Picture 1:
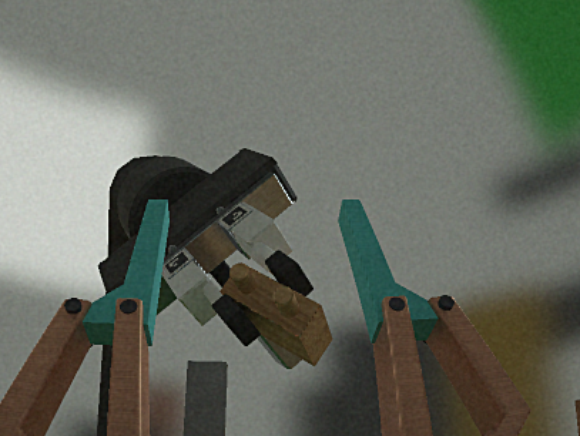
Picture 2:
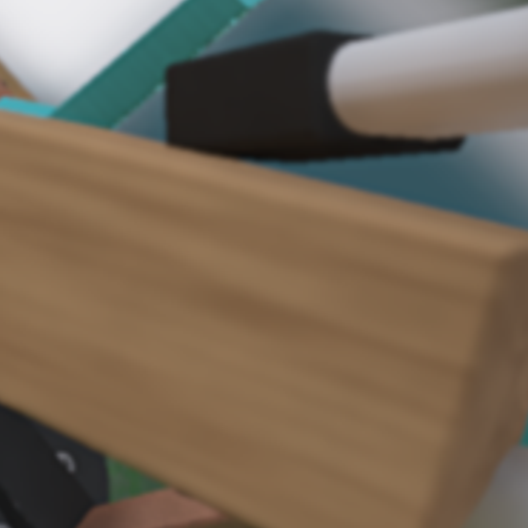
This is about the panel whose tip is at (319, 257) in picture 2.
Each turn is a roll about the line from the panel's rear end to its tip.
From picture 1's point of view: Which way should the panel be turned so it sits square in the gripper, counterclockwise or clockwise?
clockwise
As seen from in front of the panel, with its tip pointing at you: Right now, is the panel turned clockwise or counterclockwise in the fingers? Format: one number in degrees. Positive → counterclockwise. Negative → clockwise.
16.2
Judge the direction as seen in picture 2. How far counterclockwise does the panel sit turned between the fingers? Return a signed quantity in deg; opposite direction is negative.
-16.2
